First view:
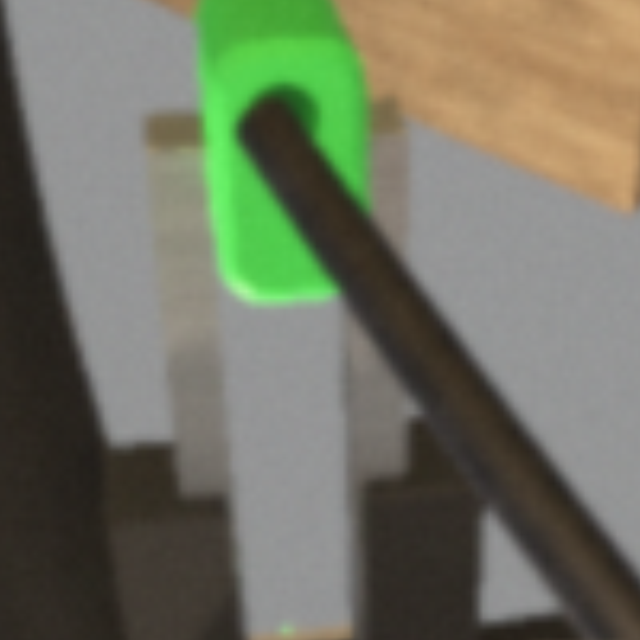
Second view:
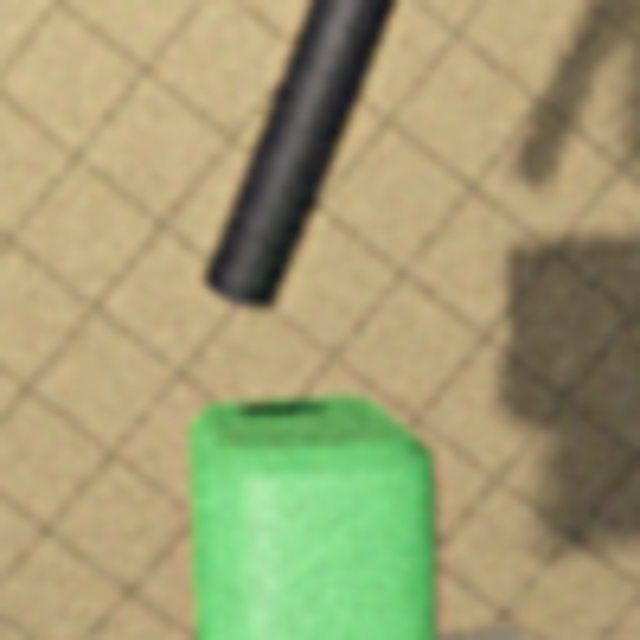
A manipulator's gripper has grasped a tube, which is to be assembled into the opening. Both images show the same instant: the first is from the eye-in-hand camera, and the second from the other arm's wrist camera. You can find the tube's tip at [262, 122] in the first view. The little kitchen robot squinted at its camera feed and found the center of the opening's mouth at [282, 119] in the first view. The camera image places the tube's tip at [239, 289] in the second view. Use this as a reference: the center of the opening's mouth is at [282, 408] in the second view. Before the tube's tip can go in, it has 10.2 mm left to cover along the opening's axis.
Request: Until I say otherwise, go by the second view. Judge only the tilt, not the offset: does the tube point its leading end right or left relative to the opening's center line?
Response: left

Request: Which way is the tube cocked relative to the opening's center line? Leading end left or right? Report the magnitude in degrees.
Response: left, 22°

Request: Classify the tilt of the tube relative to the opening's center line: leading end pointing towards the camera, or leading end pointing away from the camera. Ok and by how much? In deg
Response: away, 23°

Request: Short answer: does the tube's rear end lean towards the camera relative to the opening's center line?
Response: yes

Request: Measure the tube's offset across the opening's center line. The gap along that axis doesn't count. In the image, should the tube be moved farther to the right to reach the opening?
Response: Yes

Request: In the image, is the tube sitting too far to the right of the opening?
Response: No

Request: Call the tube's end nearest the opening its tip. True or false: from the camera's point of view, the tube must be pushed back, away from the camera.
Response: False

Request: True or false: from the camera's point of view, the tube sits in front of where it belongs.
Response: False
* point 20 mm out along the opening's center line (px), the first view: [303, 191]
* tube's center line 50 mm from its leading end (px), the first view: [525, 491]
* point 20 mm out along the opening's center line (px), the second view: [273, 176]
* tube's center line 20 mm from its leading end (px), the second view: [320, 86]
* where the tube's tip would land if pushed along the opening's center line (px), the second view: [244, 404]
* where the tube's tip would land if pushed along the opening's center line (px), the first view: [254, 88]
